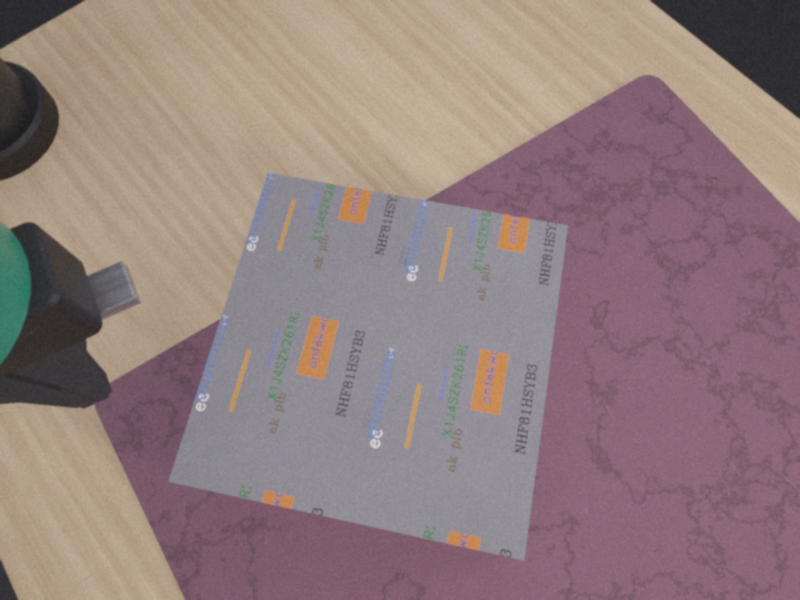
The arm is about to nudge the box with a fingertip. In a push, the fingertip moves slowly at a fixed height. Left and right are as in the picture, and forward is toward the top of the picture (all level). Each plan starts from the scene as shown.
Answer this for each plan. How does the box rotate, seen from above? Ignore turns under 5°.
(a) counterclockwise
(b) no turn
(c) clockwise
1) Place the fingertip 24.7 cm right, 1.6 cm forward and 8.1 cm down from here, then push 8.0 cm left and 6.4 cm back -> c
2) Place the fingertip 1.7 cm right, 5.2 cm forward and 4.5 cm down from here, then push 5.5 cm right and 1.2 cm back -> b
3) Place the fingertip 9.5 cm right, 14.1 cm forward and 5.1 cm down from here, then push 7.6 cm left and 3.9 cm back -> a
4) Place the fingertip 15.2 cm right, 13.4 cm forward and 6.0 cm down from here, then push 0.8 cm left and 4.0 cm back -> b
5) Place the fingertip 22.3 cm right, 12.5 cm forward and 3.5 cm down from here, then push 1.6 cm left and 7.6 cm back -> c
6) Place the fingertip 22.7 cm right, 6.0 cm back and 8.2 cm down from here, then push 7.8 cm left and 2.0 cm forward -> c
